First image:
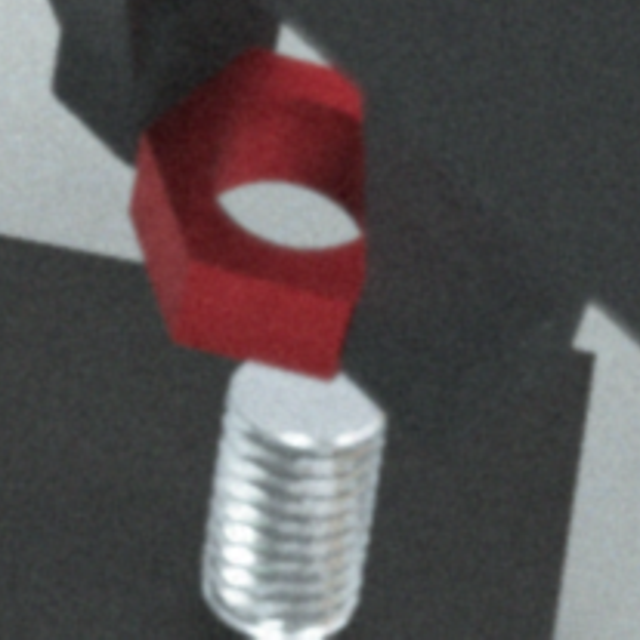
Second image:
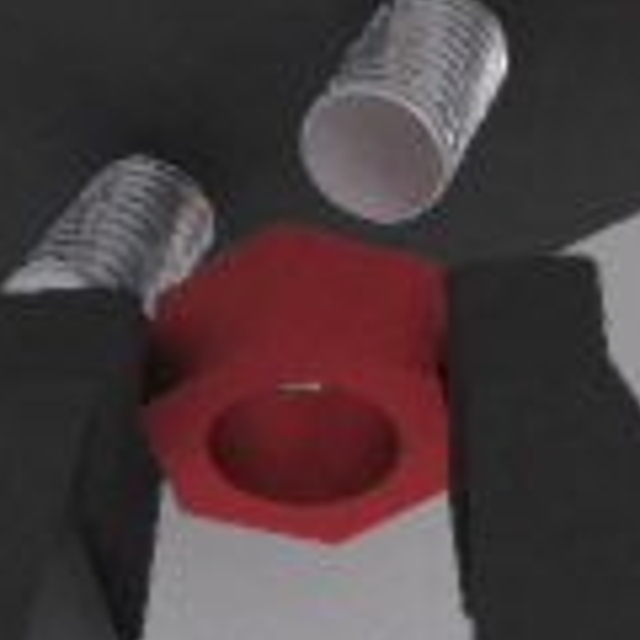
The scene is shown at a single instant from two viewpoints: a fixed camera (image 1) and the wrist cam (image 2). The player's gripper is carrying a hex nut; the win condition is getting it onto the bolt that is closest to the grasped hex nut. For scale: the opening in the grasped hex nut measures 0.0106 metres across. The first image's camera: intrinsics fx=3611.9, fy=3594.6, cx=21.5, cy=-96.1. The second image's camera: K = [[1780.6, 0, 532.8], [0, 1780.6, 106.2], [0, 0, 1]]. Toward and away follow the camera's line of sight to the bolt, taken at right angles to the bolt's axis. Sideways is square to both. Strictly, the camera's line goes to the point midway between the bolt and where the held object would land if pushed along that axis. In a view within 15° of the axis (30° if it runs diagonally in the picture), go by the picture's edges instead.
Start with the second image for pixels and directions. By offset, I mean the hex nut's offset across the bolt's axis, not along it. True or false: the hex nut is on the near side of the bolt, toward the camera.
False
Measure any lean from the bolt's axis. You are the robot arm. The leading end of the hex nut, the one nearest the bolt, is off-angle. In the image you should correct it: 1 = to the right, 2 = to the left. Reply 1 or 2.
1
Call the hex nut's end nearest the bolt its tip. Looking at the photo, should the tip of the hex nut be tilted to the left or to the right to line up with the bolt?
To the right.
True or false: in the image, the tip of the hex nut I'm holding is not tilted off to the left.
False
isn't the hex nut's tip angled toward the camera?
yes
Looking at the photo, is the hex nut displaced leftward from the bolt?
No
